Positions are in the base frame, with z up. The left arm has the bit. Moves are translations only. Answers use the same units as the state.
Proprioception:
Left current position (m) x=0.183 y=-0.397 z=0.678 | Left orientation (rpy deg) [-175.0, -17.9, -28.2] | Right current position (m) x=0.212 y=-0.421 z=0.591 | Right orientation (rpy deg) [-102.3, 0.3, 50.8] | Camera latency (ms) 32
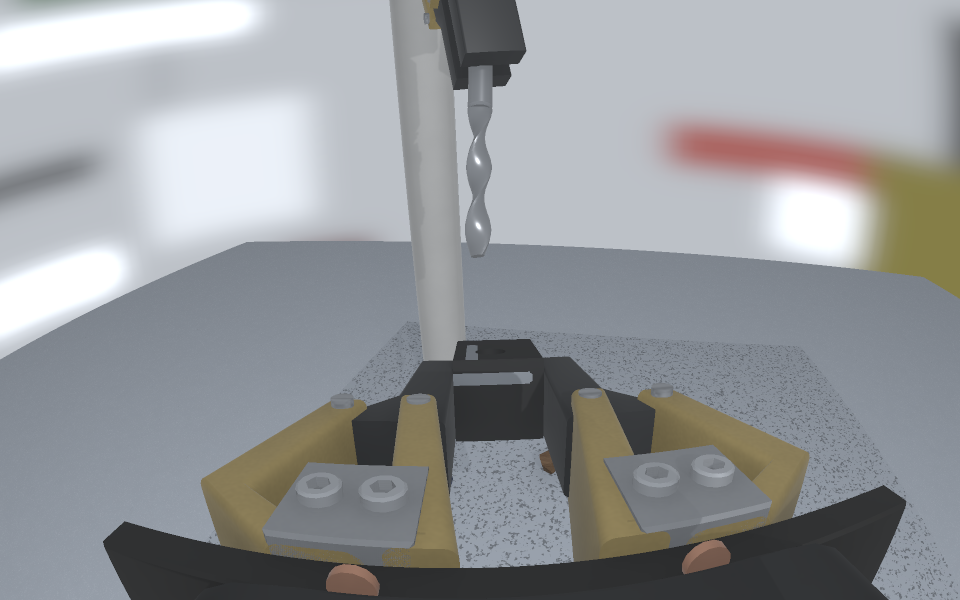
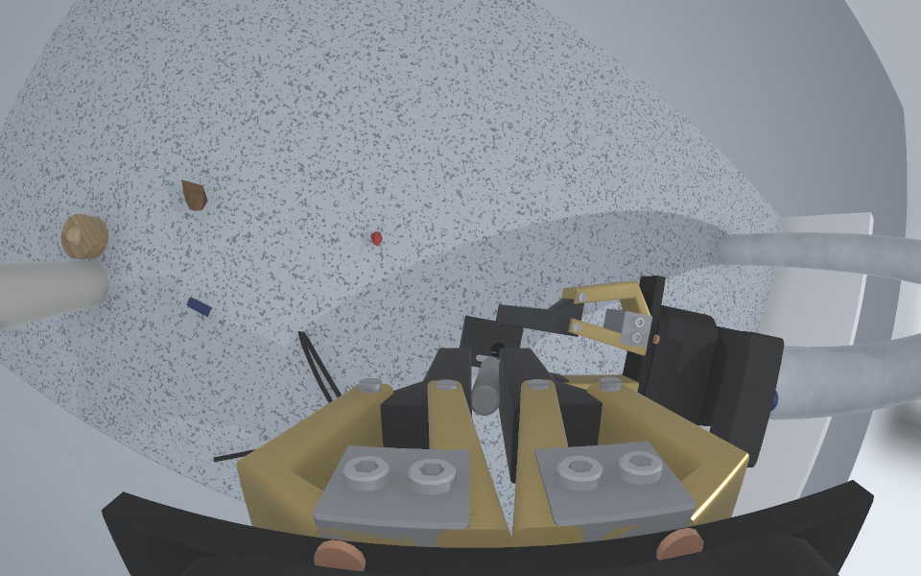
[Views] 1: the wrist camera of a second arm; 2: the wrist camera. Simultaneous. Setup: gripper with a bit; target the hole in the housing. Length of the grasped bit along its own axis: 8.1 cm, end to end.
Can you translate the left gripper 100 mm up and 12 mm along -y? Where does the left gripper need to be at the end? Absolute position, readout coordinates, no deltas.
x=0.183 y=-0.409 z=0.778
